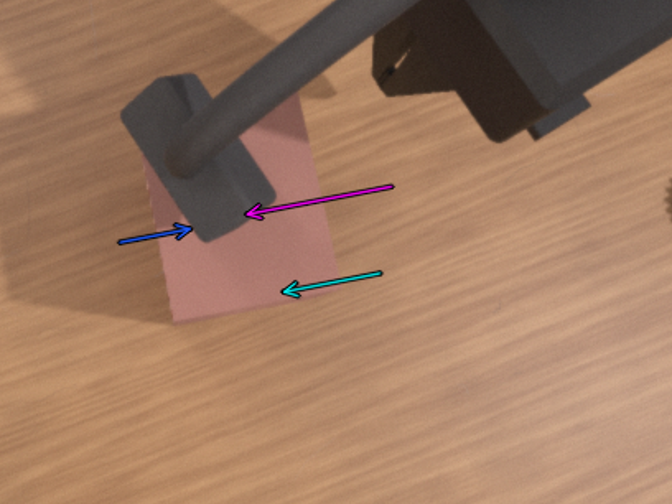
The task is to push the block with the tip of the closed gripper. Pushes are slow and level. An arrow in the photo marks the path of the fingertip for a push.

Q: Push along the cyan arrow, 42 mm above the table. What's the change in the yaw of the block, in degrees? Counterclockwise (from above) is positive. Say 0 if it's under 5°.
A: -20
